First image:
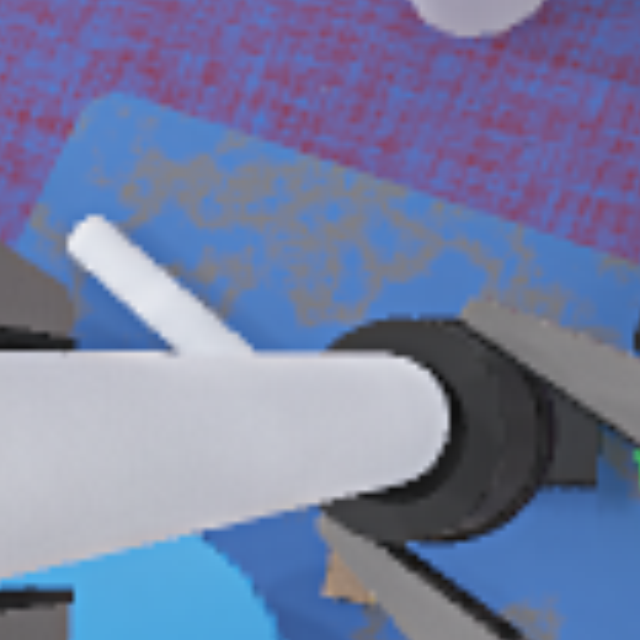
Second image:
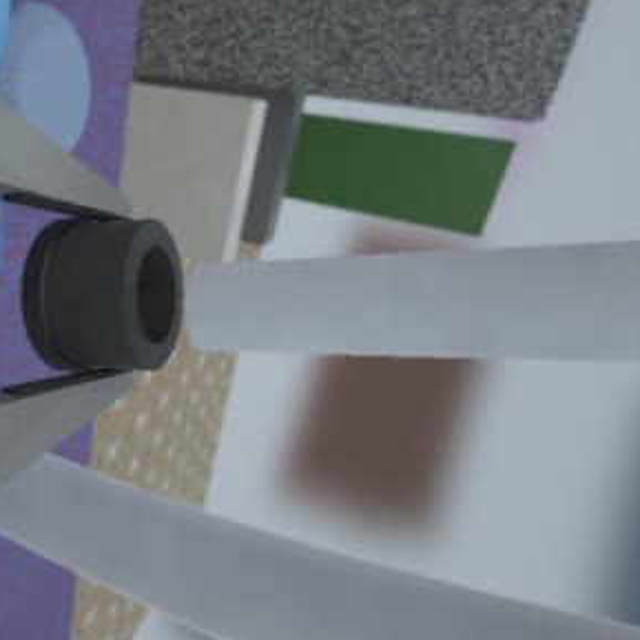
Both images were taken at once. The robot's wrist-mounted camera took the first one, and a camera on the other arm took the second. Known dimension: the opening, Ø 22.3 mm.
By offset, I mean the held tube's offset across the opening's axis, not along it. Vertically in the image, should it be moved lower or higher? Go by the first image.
Lower
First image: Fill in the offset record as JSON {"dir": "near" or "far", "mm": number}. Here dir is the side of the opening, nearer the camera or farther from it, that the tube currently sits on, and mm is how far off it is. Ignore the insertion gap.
{"dir": "near", "mm": 2.5}
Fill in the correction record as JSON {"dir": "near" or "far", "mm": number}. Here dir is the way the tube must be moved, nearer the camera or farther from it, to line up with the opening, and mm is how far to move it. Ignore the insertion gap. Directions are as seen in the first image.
{"dir": "far", "mm": 2.5}
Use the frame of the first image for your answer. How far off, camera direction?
2.5 mm too close to the camera.
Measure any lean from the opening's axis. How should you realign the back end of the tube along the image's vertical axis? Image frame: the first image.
Tilt it up
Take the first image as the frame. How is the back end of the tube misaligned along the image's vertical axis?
Tilted down
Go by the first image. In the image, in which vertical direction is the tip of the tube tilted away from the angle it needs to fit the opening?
Up
